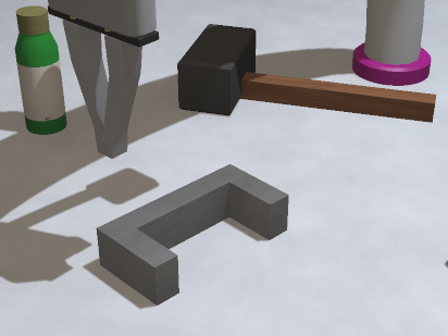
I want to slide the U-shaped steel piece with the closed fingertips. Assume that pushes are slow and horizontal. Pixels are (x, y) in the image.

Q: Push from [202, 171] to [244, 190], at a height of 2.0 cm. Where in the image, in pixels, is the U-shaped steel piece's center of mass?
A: [188, 224]

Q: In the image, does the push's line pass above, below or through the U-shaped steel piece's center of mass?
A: Above it

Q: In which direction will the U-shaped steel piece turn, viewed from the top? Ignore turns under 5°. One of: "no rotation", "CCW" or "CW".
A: CW
